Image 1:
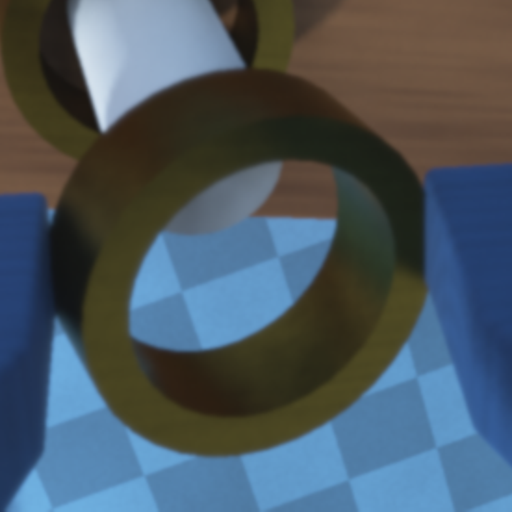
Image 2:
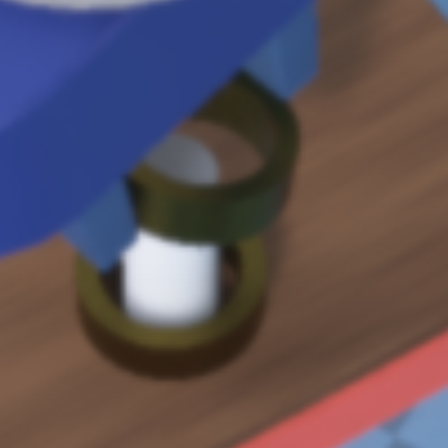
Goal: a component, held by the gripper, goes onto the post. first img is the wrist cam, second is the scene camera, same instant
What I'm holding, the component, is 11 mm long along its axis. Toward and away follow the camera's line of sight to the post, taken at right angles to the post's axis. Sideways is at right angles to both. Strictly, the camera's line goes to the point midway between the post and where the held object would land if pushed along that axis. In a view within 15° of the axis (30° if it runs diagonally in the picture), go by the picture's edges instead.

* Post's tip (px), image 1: (200, 162)
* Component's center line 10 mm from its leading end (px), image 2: (199, 132)
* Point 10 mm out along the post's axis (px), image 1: (223, 216)
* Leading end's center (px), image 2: (192, 173)
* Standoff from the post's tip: 0.45 cm
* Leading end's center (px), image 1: (216, 232)
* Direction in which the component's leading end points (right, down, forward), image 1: [-0.35, -0.34, 0.87]
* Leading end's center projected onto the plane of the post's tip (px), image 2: (192, 189)
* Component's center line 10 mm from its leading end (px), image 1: (262, 287)
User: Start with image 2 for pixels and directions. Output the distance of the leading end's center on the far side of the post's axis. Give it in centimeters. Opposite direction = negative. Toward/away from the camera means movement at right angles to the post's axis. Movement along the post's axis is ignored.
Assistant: -0.34
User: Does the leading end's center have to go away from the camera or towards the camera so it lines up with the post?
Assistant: Away
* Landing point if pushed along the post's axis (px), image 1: (206, 208)
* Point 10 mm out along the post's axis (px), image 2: (169, 137)
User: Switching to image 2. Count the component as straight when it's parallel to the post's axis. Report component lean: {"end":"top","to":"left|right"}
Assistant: {"end":"top","to":"right"}
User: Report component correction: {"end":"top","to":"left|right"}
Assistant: {"end":"top","to":"left"}
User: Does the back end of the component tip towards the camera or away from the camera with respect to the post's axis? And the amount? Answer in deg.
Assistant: 8.3° away
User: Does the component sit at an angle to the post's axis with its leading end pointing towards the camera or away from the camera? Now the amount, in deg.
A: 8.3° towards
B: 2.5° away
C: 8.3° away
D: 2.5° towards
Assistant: A
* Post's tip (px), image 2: (169, 172)
